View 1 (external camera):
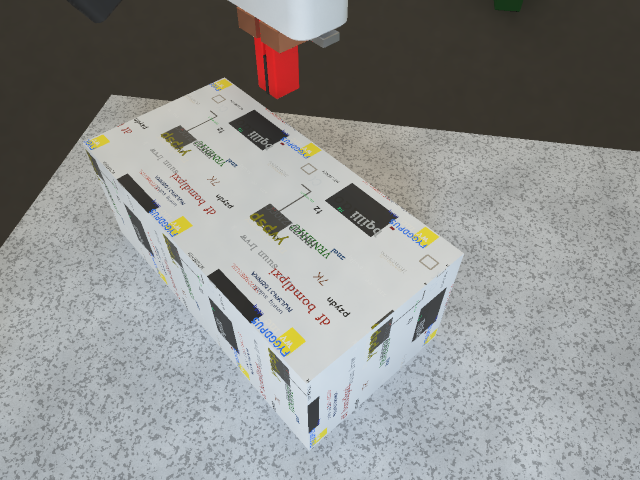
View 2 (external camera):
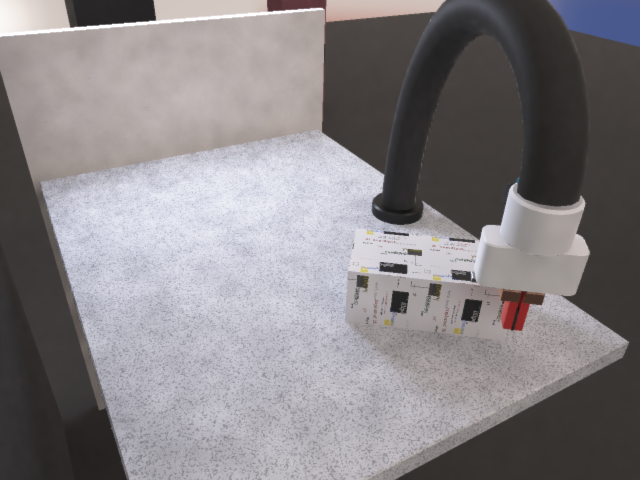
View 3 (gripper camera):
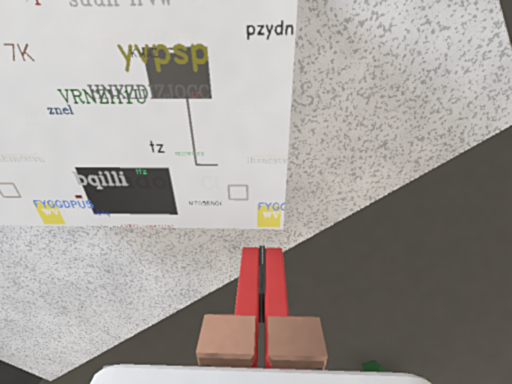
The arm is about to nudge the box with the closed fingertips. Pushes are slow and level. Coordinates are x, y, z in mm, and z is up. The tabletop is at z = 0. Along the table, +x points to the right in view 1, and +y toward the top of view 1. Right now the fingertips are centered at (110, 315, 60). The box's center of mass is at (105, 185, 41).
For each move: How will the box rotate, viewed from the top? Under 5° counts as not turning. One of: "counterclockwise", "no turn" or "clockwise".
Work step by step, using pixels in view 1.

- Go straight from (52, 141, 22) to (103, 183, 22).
Center of mass: (261, 241)
Path: (166, 320) to (261, 262)
The line of the push goes through the center of mass.
That leaves almost no lever to turn it.
Answer: no turn
